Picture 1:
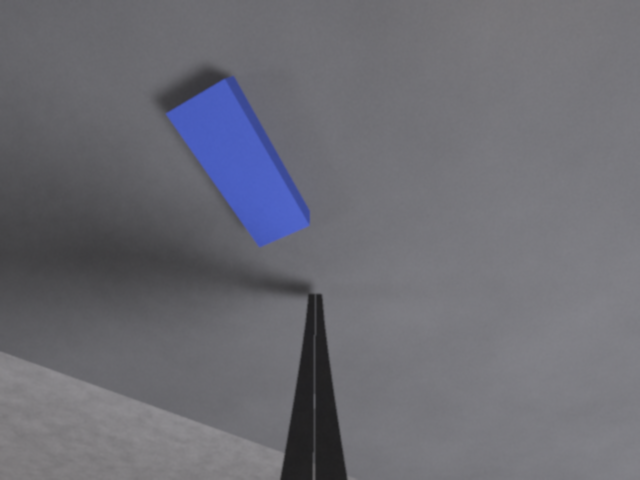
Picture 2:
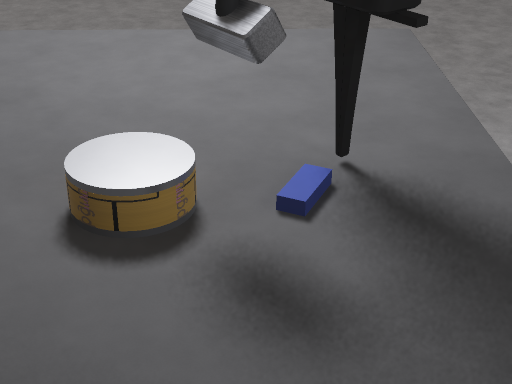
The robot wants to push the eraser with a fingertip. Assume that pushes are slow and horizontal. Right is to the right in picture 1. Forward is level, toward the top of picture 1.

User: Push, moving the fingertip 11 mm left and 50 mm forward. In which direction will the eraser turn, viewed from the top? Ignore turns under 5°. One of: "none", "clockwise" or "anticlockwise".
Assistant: anticlockwise

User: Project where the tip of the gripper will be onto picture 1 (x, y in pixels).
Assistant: [283, 191]

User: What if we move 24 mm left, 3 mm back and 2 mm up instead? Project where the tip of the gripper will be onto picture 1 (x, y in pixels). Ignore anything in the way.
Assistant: [260, 309]
